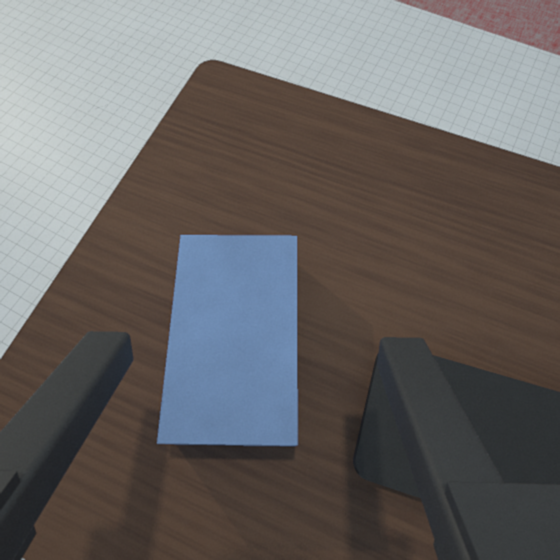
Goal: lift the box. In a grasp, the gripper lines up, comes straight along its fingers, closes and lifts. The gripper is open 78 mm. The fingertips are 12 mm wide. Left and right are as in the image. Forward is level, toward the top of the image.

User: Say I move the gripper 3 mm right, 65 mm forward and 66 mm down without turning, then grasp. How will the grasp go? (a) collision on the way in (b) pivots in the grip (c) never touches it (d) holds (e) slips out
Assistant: a

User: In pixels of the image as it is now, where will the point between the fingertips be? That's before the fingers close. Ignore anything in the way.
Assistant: [272, 254]
